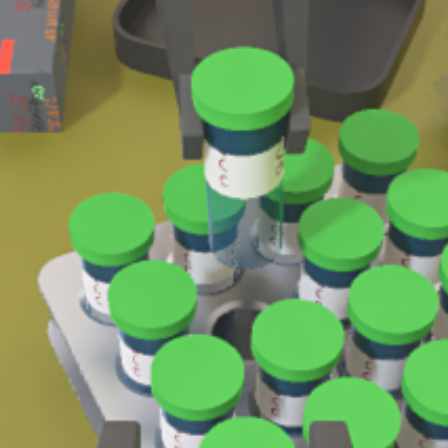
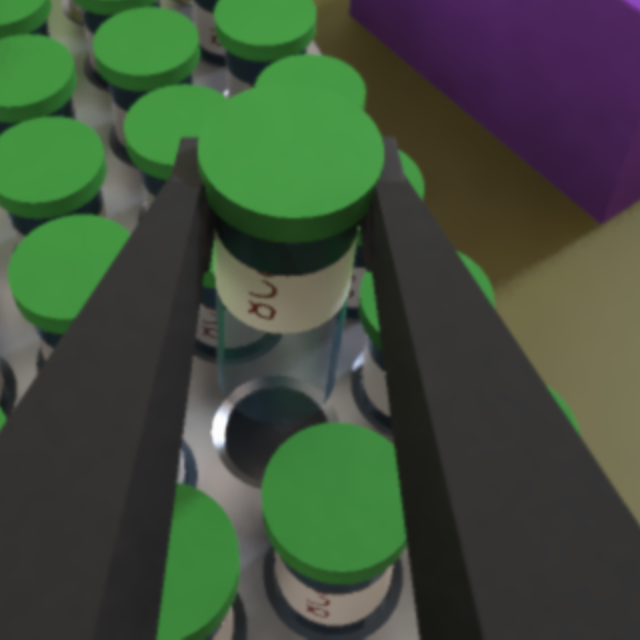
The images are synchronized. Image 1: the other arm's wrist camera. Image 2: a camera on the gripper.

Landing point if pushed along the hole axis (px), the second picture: (278,458)
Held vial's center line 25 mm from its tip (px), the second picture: (282,290)
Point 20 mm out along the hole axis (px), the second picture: (276,379)
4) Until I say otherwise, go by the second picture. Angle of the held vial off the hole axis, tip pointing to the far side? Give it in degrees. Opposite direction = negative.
0
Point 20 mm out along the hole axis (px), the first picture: (247,288)
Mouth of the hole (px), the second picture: (276,430)
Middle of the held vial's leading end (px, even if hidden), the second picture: (276,372)
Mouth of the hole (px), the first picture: (246,331)
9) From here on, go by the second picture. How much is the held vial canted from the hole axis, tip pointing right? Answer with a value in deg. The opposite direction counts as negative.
-2
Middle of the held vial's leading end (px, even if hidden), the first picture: (246,244)
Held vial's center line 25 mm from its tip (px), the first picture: (244,181)
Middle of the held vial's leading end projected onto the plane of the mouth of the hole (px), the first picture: (243,316)
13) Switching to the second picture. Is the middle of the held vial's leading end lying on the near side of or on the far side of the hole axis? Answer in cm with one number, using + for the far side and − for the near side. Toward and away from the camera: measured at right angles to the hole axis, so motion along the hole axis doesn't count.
-0.62
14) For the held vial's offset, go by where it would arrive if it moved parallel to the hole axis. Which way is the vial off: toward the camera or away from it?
Toward the camera, 6.2 mm.
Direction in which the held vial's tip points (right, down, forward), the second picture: [-0.04, 0.69, 0.73]
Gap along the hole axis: 3.26 cm
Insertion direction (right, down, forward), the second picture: [0.00, 0.69, 0.73]
